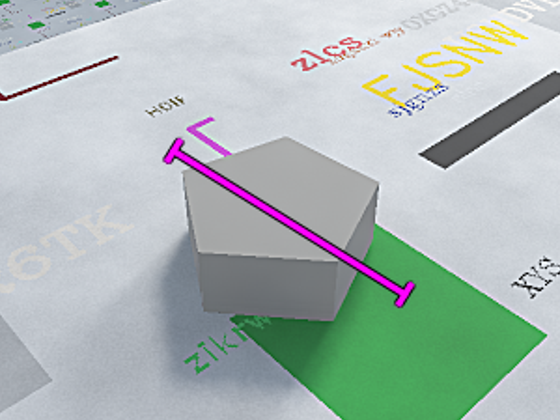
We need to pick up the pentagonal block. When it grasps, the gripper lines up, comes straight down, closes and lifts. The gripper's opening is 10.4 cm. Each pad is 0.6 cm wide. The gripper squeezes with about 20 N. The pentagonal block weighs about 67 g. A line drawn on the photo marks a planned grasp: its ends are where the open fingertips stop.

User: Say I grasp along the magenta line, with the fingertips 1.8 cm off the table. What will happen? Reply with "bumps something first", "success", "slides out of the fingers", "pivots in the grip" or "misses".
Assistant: success
